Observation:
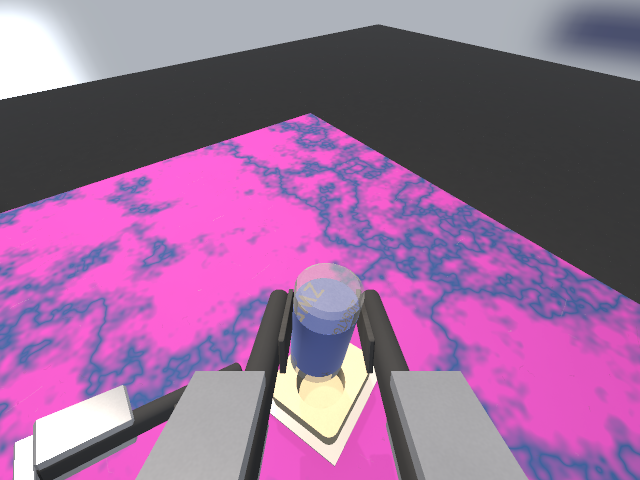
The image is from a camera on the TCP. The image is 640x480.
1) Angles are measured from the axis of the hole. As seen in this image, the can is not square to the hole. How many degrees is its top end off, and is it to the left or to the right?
7.3 degrees, to the right
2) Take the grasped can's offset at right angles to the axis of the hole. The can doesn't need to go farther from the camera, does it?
No, it doesn't.
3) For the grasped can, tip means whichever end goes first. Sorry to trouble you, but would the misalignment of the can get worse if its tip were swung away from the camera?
No
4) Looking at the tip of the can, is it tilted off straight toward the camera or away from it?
Toward
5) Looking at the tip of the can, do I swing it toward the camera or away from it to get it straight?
Away
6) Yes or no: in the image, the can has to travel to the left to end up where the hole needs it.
No
